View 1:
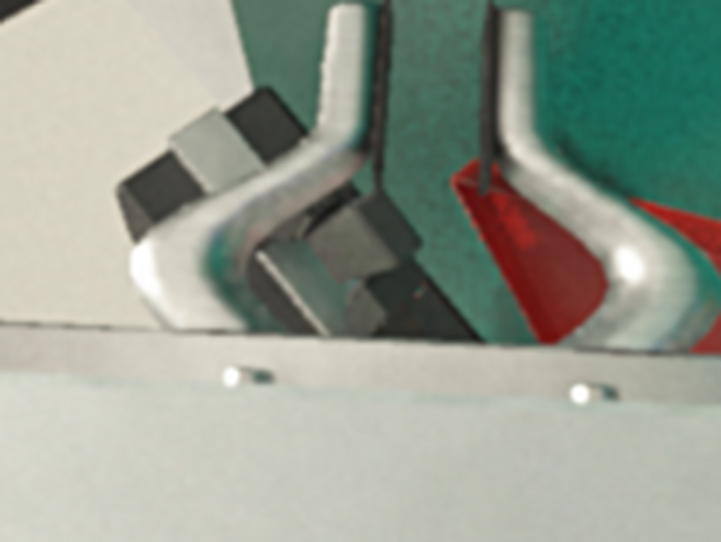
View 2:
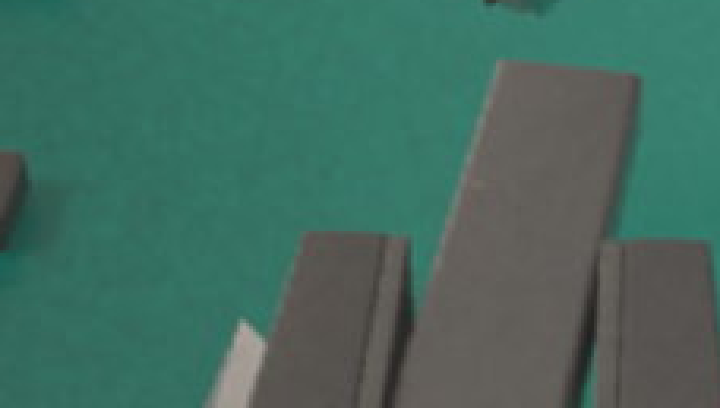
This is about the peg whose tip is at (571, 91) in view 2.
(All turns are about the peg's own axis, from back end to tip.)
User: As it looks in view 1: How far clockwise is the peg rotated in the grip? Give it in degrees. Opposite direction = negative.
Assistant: 0
